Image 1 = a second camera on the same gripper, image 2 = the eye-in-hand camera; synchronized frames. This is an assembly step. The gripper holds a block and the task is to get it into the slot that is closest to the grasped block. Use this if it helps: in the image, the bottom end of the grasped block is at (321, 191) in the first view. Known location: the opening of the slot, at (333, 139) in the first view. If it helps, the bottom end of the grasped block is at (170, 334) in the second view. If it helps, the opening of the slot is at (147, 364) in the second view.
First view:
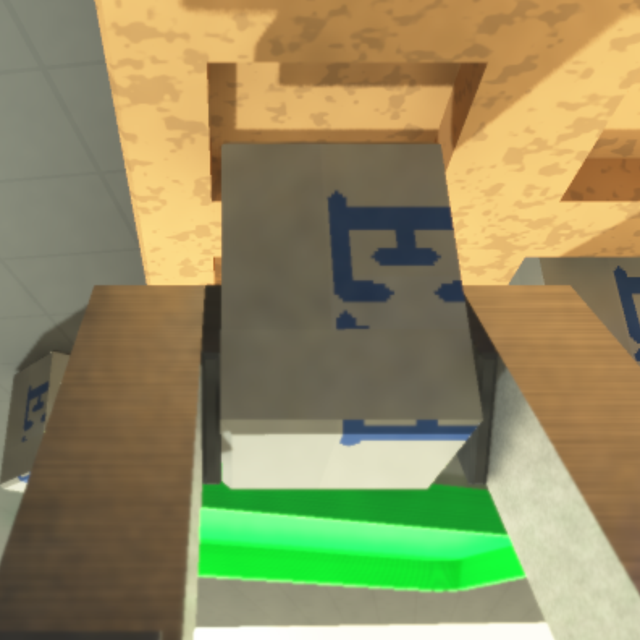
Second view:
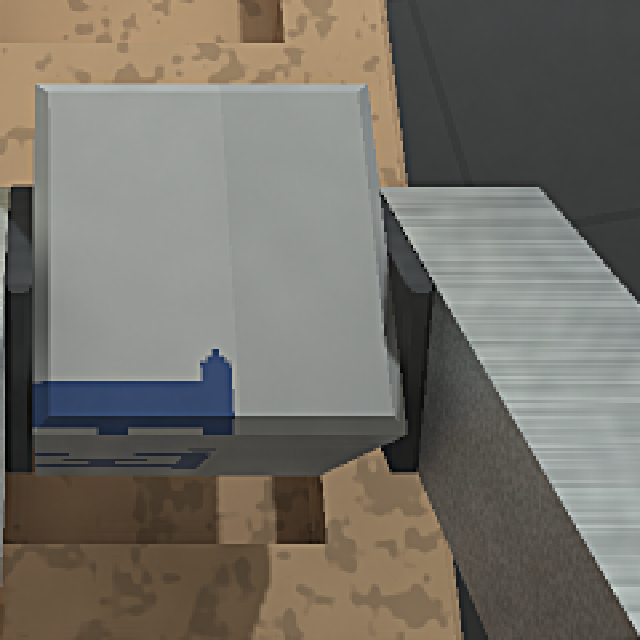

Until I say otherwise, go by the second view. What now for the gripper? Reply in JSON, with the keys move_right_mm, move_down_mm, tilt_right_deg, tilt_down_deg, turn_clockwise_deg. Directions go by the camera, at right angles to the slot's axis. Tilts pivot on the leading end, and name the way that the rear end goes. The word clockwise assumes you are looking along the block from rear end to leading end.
{"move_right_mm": -1.6, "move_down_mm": 1.5, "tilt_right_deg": 0, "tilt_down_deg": 0, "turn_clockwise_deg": 0}
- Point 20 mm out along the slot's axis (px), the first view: (346, 303)
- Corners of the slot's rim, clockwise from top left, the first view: (206, 62), (488, 62), (434, 201), (211, 201)
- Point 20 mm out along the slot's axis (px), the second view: (166, 319)
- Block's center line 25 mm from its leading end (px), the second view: (203, 262)
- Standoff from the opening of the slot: 5.9 mm
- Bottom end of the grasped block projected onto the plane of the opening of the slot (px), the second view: (165, 346)
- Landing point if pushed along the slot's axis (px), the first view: (318, 147)
